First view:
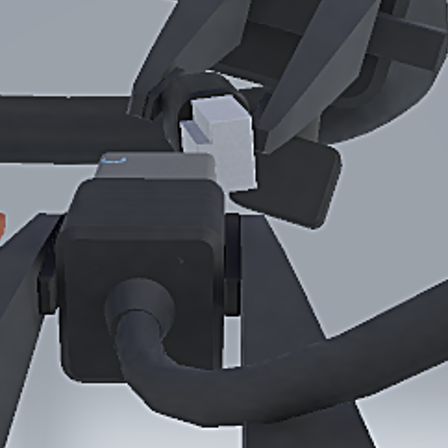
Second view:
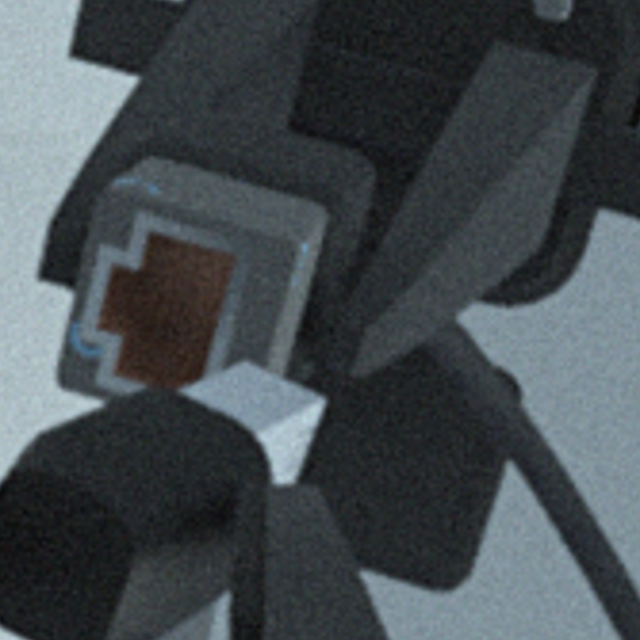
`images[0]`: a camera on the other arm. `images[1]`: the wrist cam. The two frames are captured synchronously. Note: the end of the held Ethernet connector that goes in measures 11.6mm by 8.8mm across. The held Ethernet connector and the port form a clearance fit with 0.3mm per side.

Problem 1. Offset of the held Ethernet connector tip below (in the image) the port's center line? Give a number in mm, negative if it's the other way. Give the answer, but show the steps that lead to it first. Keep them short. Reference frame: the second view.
Leading end at [260, 450], port at [173, 316]
Gap along the axis ≈ 14.7 mm
Pushed straight in, it lands at [291, 400]
Its miss has a component of 78.5 px down in the image
Scale that way ≈ 12.37 px/mm
Offset = 78.5 / 12.37 = 6.3 mm
=> 6.3

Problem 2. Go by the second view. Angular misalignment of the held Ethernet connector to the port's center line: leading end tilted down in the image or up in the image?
down

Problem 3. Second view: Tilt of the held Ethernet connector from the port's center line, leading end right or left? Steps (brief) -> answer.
Leading end at [260, 450]
30 mm back along its center line: [81, 546]
If it were straight, that would be at [177, 579]
The difference has a component of 98.6 px left
At about 15.81 px/mm, that's 98.6 / 15.81 = 6.2 mm
Its tail end leans asin(6.2 / 30) = 12° that way, so its leading end points right
=> right

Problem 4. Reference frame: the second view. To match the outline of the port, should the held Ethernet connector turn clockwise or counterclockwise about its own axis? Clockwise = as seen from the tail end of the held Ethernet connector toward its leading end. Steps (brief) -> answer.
Across its leading end, its midline runs from [207, 425] to [312, 475]
Matched to the port, that would run from [206, 430] to [314, 471]
So it's rolled about 5° clockwise
=> counterclockwise

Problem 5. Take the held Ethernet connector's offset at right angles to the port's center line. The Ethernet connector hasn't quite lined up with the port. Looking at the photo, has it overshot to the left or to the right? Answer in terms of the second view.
It has overshot to the right.

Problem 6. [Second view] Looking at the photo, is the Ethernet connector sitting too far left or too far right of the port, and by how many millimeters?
Too far right, 9.5 mm

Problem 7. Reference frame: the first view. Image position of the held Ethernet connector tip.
[233, 156]

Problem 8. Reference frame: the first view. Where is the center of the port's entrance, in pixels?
[158, 209]

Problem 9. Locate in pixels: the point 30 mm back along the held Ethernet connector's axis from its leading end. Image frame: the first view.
[197, 110]

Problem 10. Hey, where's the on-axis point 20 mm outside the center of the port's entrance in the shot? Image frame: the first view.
[165, 170]

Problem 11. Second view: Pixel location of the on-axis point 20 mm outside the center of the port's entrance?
[116, 376]

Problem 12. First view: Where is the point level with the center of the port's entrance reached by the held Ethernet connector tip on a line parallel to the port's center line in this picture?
[233, 184]
